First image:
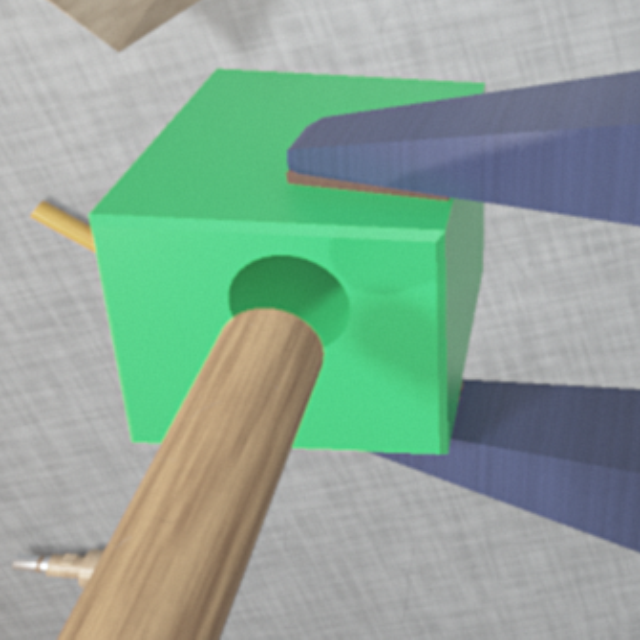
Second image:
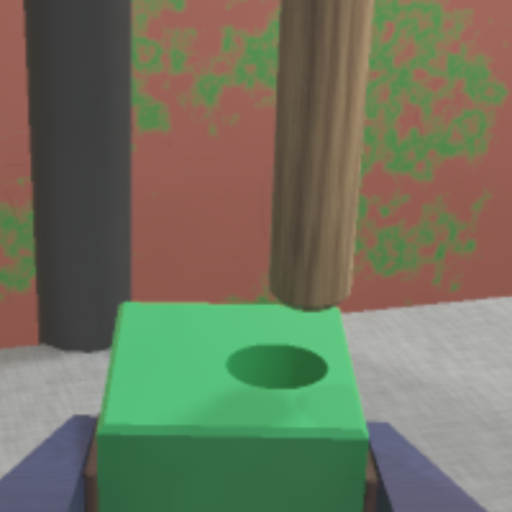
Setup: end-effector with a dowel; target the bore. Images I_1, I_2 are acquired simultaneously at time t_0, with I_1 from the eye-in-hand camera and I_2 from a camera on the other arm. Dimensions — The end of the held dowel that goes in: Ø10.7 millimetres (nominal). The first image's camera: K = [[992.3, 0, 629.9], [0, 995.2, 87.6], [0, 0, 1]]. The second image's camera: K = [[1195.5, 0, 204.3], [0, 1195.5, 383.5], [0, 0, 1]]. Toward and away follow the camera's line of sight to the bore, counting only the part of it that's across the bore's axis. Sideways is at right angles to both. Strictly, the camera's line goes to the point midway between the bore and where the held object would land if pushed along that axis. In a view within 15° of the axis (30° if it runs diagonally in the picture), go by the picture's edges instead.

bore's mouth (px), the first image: (289, 305)
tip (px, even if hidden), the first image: (276, 340)
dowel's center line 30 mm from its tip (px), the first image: (161, 595)
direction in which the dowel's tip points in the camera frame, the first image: [-0.03, -0.43, 0.90]
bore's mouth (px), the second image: (276, 365)
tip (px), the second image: (308, 300)
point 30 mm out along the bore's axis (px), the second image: (287, 149)
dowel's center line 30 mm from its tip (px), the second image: (322, 68)
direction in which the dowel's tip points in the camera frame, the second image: [-0.01, 0.89, 0.46]
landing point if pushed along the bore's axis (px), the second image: (304, 372)
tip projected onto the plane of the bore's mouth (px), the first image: (304, 280)
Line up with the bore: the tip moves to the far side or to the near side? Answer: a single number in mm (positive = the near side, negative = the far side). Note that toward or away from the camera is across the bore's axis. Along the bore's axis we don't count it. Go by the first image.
-4.1
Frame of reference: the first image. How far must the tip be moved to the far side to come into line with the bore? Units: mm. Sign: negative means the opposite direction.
+4.1
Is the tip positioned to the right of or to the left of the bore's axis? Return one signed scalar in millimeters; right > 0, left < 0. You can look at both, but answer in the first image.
+0.3
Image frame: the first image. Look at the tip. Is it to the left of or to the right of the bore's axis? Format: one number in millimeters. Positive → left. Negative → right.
-0.3
